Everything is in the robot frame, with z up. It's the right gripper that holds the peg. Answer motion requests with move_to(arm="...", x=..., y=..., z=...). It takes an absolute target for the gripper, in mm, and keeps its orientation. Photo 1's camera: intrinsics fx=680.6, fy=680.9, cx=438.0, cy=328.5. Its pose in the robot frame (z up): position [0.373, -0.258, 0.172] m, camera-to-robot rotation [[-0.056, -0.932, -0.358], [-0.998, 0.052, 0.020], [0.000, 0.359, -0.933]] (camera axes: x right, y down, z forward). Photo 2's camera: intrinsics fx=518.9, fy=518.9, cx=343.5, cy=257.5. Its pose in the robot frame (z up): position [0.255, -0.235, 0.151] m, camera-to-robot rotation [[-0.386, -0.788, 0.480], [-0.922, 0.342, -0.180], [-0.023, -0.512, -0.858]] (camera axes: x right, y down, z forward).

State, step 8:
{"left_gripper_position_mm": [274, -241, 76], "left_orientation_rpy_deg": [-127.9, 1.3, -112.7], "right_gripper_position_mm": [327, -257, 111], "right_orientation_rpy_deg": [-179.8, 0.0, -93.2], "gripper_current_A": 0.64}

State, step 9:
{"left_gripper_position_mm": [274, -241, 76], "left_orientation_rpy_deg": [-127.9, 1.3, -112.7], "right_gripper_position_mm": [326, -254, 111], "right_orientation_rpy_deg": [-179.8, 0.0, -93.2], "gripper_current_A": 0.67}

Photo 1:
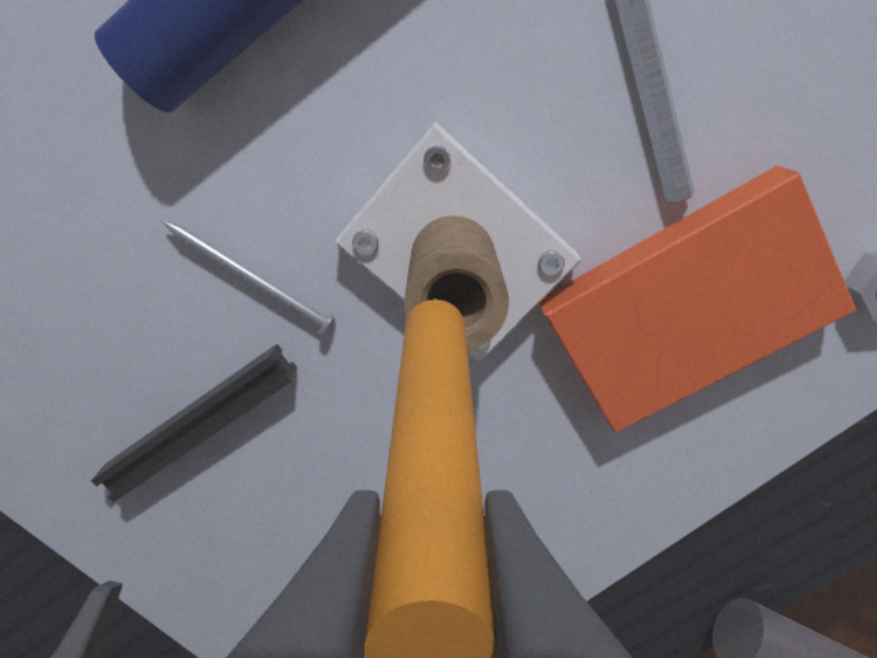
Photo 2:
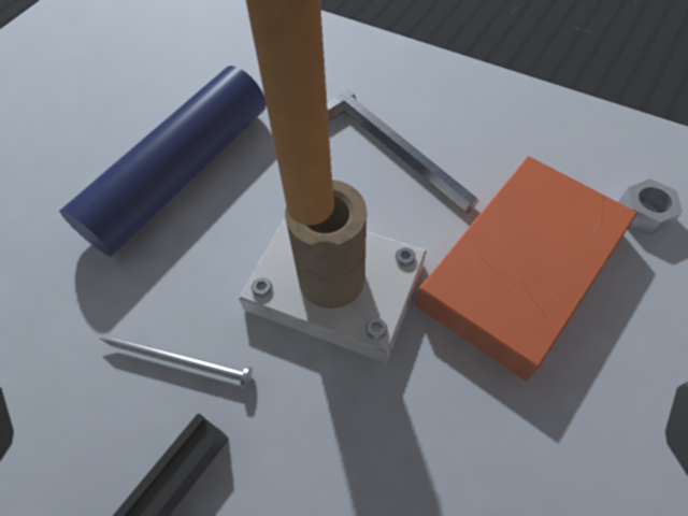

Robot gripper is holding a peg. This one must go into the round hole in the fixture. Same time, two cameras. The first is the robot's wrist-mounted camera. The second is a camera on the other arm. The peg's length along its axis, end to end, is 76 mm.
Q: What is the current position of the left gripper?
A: [274, -241, 76]
